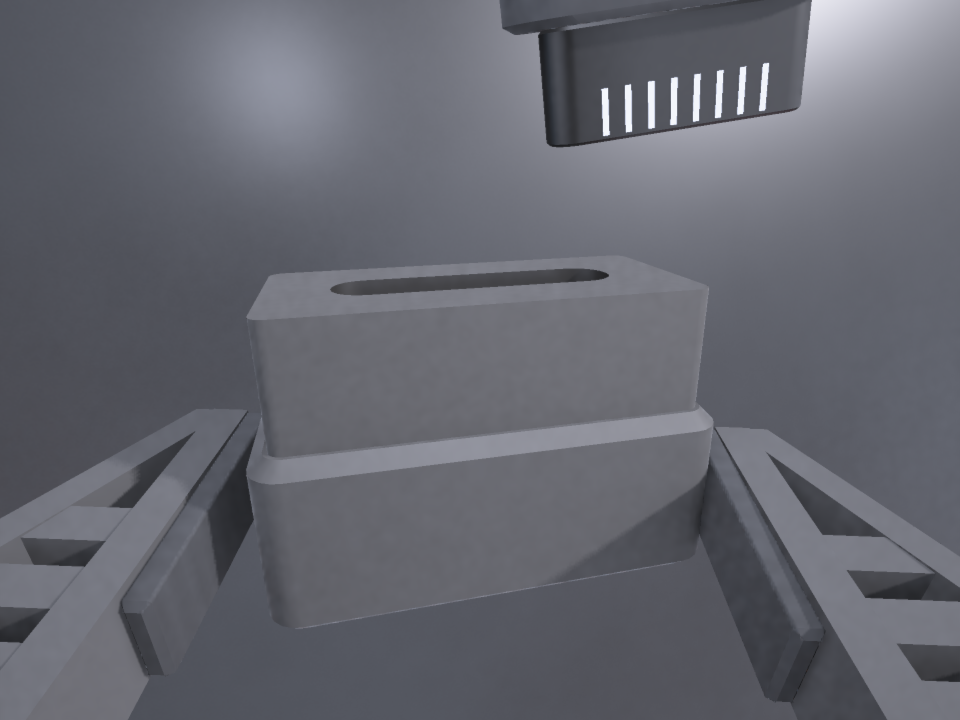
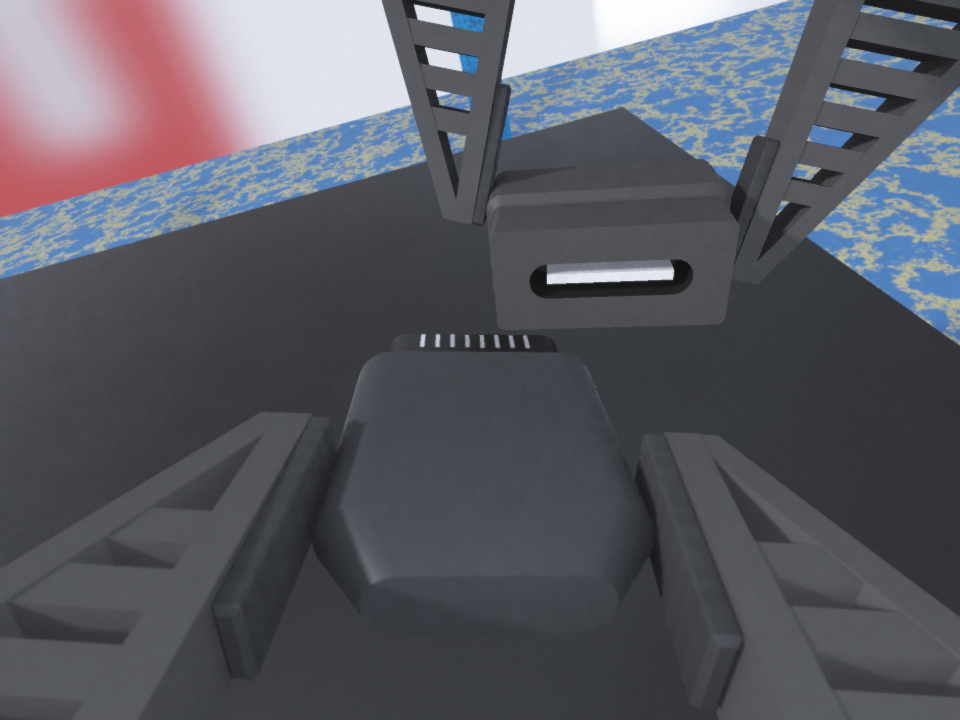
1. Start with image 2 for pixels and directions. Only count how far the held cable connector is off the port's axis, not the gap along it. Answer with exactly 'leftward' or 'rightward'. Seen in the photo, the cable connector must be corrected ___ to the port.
rightward
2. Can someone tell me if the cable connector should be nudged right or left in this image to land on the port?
It should be nudged right.
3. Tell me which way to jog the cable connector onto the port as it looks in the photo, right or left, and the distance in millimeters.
Right, 18.2 millimeters
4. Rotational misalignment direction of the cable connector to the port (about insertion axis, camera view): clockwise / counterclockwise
clockwise
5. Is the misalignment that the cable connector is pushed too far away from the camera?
Yes
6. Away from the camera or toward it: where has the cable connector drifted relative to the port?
Away from it
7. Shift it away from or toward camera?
Toward
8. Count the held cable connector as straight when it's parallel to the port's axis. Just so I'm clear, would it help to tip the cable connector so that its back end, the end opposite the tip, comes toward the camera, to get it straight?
No
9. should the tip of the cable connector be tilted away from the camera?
no
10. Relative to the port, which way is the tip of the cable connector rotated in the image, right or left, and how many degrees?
Left, 8 degrees
